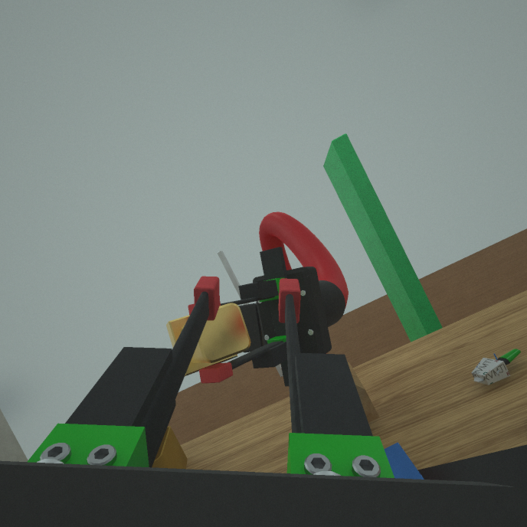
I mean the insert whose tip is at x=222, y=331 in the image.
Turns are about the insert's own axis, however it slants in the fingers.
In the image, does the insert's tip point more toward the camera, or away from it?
Toward
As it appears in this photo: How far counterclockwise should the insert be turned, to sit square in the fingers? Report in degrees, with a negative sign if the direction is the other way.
-6
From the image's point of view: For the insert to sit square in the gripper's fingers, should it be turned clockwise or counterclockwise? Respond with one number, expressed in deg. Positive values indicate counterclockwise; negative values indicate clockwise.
-6
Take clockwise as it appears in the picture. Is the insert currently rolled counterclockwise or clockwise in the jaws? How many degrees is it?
6 deg counterclockwise
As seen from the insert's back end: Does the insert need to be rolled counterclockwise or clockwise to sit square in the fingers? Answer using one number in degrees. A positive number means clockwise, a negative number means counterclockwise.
-6
